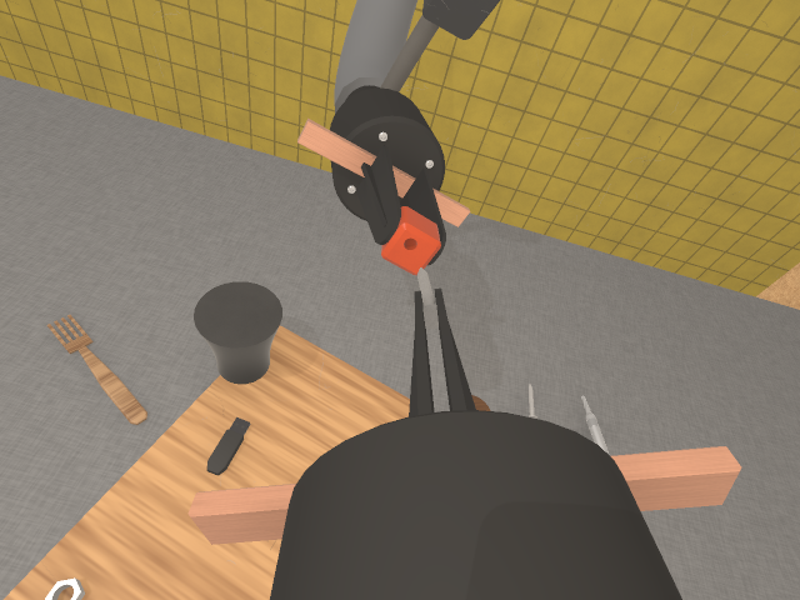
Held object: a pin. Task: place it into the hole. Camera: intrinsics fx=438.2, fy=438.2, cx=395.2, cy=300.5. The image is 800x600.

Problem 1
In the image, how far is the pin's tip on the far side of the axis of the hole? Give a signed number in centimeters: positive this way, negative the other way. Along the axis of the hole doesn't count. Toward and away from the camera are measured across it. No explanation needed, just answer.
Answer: -0.11

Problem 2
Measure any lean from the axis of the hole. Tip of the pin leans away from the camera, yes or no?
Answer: Yes

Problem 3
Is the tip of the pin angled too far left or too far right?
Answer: Too far left

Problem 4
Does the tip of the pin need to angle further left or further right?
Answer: Further right
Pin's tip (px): (420, 268)
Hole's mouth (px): (410, 244)
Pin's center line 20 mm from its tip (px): (426, 291)
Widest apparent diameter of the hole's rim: 13 px
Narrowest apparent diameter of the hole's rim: 12 px
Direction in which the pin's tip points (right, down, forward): [-0.05, -0.51, 0.86]
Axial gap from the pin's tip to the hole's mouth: 2.42 cm
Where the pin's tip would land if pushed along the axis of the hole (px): (418, 241)
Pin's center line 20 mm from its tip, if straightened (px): (423, 294)
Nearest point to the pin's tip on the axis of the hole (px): (412, 271)
